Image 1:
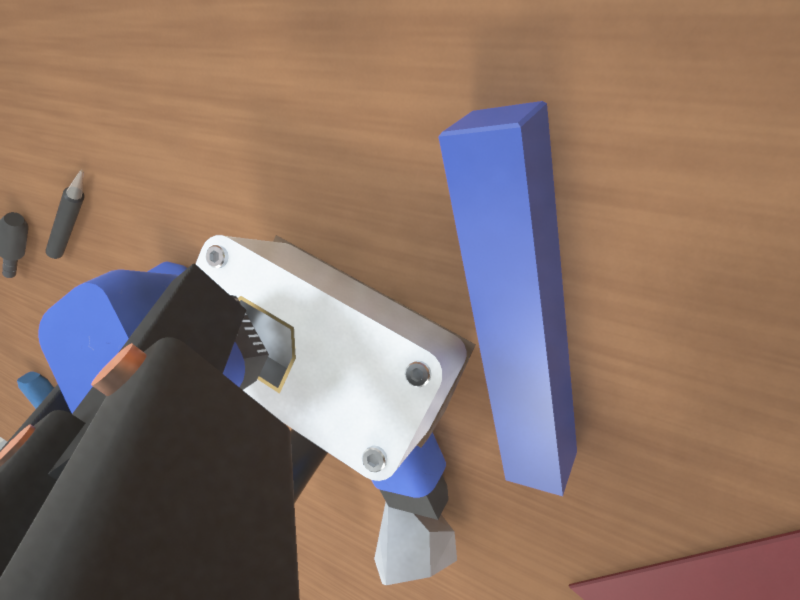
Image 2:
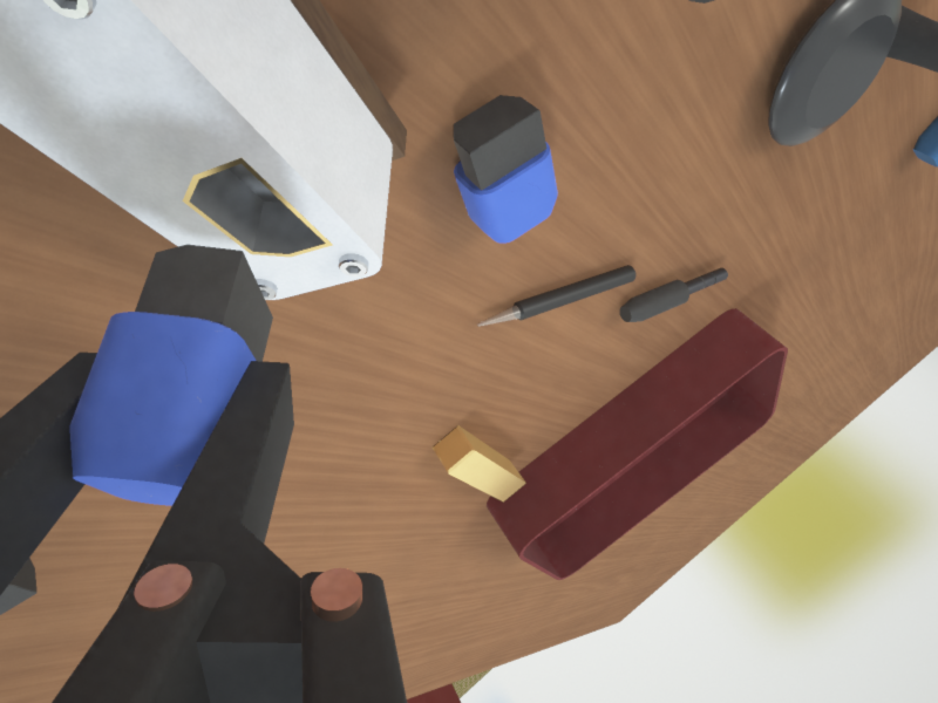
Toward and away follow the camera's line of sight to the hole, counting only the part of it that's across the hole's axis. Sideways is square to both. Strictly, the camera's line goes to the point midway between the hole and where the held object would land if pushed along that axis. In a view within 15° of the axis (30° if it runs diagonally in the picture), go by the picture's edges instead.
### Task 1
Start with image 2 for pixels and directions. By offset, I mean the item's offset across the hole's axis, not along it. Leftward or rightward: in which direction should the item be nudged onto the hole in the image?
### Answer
Rightward

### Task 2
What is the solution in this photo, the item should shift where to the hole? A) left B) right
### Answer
B

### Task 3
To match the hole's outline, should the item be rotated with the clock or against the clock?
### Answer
against

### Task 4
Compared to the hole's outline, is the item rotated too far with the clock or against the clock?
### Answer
with

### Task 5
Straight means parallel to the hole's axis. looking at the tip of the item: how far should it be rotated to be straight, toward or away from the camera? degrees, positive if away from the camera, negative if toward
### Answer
+3°

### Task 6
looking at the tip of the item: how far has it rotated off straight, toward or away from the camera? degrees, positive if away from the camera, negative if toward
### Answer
-3°

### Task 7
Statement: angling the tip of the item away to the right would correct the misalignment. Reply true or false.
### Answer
false
